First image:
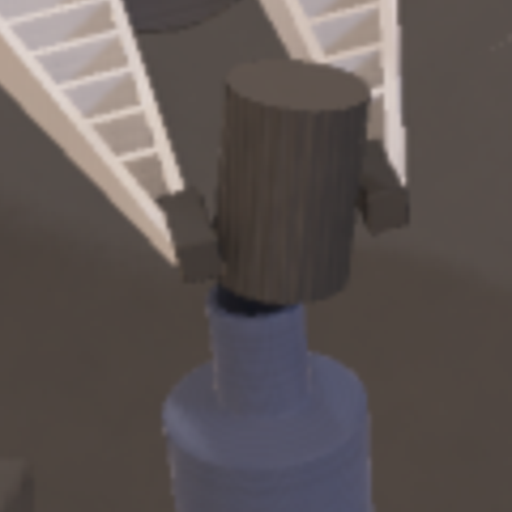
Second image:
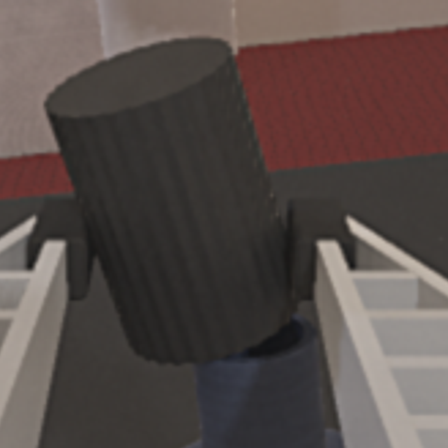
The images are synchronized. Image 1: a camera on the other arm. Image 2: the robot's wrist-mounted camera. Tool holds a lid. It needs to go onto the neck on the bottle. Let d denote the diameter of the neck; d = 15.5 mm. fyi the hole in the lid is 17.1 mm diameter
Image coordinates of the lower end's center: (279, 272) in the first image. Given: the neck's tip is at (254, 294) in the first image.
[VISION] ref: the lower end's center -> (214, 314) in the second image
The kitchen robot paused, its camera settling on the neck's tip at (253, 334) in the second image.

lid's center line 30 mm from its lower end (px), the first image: (297, 92)
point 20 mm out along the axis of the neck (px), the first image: (244, 184)
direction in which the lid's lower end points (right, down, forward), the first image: [-0.09, 0.83, 0.55]
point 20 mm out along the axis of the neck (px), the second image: (237, 179)
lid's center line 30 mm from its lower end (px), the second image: (140, 86)
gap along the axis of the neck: 0.3 cm
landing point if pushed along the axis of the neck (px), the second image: (217, 338)
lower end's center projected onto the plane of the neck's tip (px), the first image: (281, 289)

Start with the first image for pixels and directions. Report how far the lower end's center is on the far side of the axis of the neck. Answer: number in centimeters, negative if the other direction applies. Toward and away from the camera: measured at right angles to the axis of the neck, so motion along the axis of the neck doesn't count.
0.1

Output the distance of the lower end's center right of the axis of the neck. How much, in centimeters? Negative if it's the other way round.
0.4

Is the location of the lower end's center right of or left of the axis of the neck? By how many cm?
right, 0.4 cm

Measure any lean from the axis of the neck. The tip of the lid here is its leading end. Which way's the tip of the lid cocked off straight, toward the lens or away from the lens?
Toward

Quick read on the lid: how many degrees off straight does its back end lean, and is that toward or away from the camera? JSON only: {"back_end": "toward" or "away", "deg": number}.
{"back_end": "away", "deg": 5}

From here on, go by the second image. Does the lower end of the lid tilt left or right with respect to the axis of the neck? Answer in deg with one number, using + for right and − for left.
10

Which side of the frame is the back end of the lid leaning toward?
Left
